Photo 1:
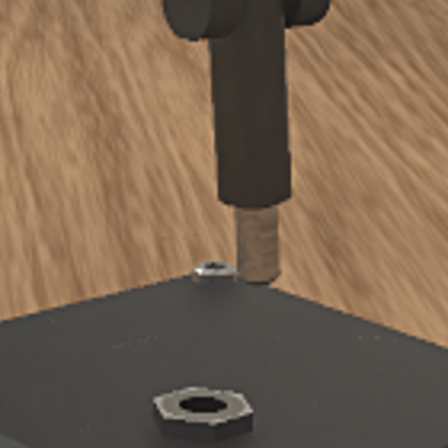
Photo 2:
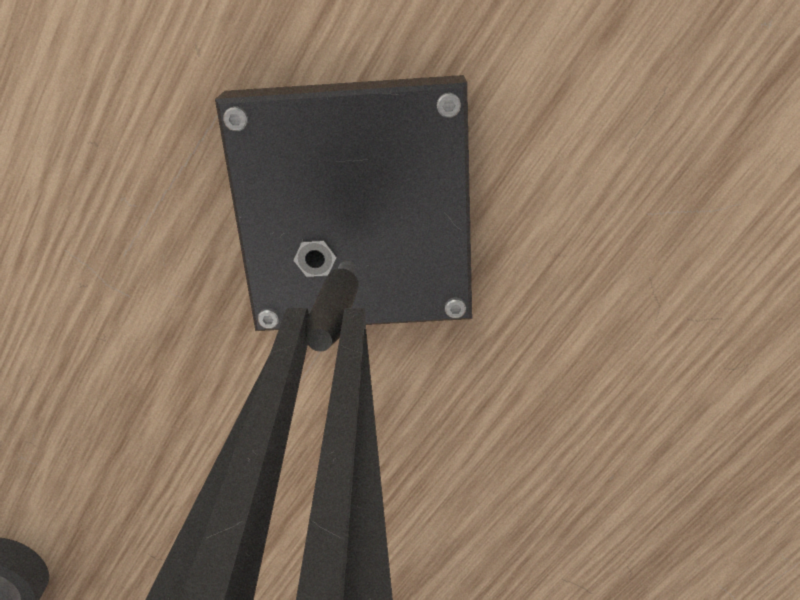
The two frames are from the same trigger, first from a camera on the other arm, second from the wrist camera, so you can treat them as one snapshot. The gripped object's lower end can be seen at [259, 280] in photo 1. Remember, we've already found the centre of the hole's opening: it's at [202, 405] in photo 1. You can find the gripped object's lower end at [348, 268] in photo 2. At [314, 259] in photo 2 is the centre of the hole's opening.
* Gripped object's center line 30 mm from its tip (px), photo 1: [246, 43]
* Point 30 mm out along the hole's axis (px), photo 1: [208, 169]
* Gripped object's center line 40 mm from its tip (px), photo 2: [322, 333]
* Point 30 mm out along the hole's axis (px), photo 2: [303, 302]
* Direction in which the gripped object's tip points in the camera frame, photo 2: [0.09, -0.42, 0.90]
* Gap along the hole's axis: 14 mm
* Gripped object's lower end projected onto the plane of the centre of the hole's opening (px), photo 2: [351, 250]
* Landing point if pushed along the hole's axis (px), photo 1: [256, 381]
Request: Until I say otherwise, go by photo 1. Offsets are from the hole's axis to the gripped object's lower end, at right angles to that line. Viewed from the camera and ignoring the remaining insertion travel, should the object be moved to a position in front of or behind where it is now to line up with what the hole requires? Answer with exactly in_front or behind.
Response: in_front
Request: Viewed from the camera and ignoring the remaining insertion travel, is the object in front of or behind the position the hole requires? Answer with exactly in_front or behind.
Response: behind
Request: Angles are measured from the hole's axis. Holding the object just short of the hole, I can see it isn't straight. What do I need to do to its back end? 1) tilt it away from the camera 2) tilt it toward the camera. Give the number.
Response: 1
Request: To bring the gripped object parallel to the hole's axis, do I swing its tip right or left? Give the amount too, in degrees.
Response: Left, 4.8 degrees
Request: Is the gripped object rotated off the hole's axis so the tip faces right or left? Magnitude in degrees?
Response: Right, 4.8 degrees
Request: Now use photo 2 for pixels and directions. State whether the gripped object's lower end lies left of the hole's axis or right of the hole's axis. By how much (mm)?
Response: Right, 10 mm
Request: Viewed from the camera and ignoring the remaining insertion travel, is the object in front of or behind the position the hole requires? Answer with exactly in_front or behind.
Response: in_front
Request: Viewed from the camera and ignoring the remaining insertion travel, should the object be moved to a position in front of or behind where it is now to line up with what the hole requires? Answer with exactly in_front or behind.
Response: behind
